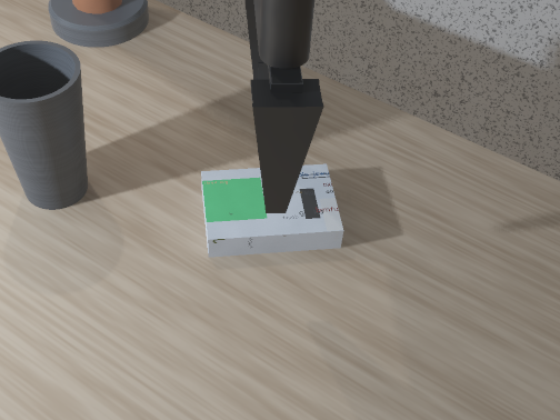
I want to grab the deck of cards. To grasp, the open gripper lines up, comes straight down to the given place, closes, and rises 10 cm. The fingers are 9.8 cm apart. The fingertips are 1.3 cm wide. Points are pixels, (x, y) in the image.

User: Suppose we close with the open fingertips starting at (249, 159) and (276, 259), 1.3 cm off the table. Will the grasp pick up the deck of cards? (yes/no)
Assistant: yes
